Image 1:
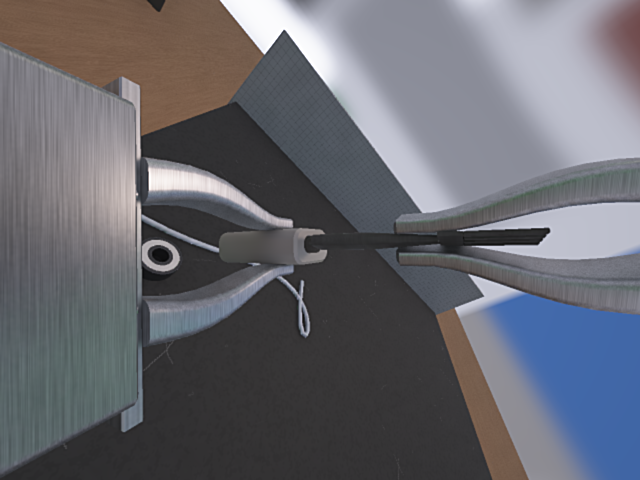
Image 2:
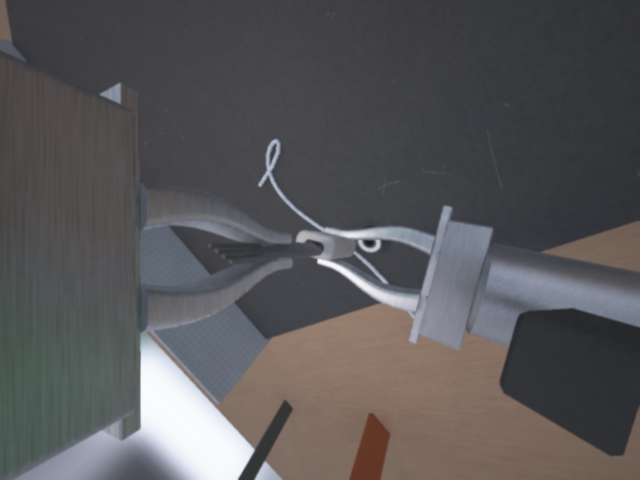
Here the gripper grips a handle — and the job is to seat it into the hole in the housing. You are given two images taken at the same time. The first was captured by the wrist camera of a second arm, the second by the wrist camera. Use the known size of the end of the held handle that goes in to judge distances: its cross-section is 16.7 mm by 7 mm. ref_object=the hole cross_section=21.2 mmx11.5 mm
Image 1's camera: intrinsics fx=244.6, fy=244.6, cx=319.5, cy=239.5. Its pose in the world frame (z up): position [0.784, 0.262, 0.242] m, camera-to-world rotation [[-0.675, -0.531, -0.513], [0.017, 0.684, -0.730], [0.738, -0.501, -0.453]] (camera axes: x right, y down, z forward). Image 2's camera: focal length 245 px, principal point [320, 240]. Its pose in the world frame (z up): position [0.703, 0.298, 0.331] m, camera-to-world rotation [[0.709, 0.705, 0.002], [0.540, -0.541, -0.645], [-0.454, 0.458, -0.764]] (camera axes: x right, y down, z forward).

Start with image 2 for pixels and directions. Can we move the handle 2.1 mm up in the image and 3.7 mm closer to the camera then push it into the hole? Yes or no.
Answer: No. That move goes the wrong way. Roll the handle 15.6 degrees counterclockwise, as seen from its rear end. Shift the handle 2.1 mm up in the image and 3.7 mm farther from the camera. Then guide it straight in.

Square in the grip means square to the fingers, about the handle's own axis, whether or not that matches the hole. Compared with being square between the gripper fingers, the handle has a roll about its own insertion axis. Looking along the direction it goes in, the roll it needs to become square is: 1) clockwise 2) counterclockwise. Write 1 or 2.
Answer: 2

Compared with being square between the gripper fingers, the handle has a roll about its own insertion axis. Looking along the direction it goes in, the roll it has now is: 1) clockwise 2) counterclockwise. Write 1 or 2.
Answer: 1

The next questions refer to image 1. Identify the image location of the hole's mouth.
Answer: [313, 244]

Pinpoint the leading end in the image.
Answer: [312, 242]

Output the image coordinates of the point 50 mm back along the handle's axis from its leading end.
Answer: [392, 240]

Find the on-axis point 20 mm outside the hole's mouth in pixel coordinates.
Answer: [340, 243]

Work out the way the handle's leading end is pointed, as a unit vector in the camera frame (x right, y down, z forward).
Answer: [-0.86, 0.03, 0.51]

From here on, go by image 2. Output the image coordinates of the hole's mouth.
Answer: [313, 246]

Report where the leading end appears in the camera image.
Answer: [316, 248]

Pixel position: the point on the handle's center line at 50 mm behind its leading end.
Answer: [286, 250]

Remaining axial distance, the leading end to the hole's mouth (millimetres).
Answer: 2.4 mm

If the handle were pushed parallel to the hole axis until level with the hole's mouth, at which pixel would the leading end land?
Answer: [317, 248]

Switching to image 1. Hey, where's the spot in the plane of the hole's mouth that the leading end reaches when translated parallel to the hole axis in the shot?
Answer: [309, 242]
